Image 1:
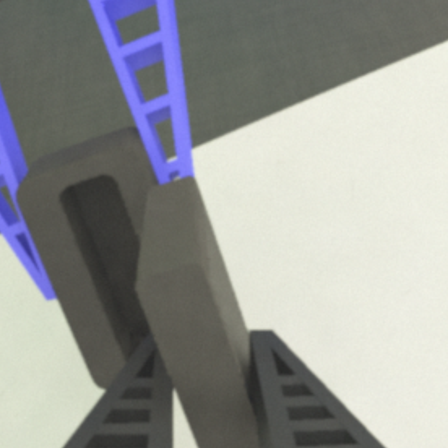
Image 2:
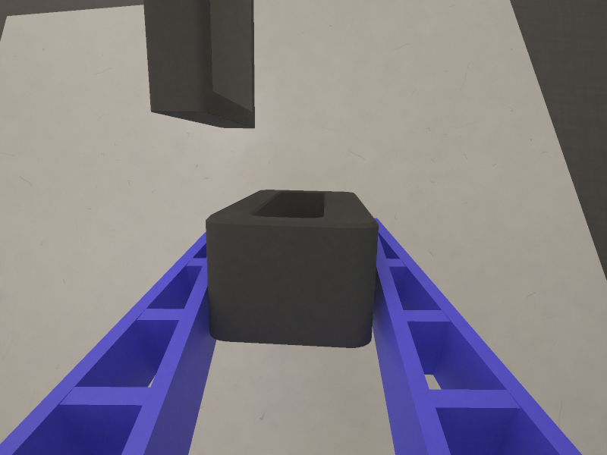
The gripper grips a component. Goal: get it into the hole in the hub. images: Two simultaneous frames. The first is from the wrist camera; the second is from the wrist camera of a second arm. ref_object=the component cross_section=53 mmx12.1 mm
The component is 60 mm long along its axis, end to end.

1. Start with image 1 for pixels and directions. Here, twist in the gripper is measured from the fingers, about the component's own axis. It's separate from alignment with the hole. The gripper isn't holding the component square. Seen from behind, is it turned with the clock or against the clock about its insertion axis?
It's turned against the clock.
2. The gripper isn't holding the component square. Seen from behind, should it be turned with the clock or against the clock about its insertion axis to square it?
It should be turned with the clock.
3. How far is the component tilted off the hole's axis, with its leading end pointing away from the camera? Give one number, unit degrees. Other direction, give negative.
1
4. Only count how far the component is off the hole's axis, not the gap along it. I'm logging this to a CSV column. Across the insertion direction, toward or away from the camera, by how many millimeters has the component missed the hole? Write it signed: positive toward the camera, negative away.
8.7
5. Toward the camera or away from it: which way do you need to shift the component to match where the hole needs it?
Away
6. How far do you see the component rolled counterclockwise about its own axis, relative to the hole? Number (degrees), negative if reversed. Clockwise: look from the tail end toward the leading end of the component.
0
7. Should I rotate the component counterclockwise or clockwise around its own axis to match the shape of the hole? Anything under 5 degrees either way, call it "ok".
ok
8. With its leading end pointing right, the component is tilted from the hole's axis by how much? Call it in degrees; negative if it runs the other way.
0
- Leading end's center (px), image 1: (204, 280)
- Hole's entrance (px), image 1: (121, 277)
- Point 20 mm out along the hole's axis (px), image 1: (116, 307)
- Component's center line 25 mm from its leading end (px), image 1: (208, 322)
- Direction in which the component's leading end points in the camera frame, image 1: [-0.02, -0.30, 0.95]
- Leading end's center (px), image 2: (215, 122)
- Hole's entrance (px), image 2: (296, 200)
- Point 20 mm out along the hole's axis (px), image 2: (298, 128)
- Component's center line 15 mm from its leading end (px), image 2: (213, 64)
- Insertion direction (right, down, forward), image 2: [-0.02, 0.98, 0.20]
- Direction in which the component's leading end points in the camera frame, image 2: [-0.02, 0.98, 0.21]
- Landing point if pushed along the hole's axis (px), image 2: (217, 198)
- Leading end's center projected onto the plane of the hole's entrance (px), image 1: (202, 250)
